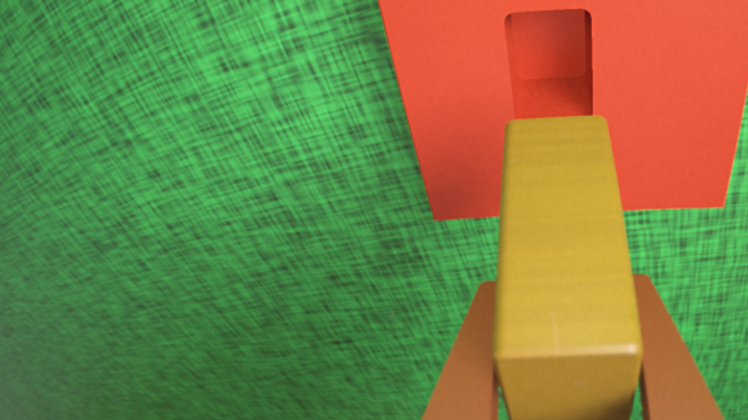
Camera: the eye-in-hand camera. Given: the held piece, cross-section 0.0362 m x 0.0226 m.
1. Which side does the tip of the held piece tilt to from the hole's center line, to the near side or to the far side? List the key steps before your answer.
Tip at (558, 177)
50 mm back along its center line: (567, 358)
If it were straight, that would be at (567, 353)
The difference has a component of 4.6 px to the far side
At about 2.99 px/mm, that's 4.6 / 2.99 = 1.5 mm
Its rear end leans asin(1.5 / 50) = 2° that way, so its tip points to the near side
Answer: near side
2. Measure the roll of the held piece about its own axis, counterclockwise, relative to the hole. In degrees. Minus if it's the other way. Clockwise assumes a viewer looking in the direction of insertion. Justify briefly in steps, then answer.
Across its tip, its midline runs from (515, 179) to (602, 175)
Matched to the hole, that would run from (515, 179) to (602, 175)
So it's rolled about 0°
Answer: 0
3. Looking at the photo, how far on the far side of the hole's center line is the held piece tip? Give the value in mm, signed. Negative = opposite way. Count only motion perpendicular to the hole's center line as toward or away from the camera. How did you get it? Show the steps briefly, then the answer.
Tip at (558, 177), hole at (551, 69)
Gap along the axis ≈ 41.8 mm
Pushed straight in, it lands at (553, 91)
Its miss has a component of 22.5 px to the far side
Scale that way ≈ 2.92 px/mm
Offset = 22.5 / 2.92 = 7.7 mm
Answer: 7.7
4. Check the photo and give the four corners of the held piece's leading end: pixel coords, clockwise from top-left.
(507, 121), (603, 116), (601, 225), (521, 229)
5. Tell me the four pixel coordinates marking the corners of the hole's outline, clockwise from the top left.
(502, 13), (591, 8), (593, 120), (515, 124)
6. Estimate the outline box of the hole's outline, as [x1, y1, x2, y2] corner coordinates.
[502, 8, 593, 124]
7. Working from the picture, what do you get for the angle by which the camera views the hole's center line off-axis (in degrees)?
27 degrees
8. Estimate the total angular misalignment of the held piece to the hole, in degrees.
2 degrees
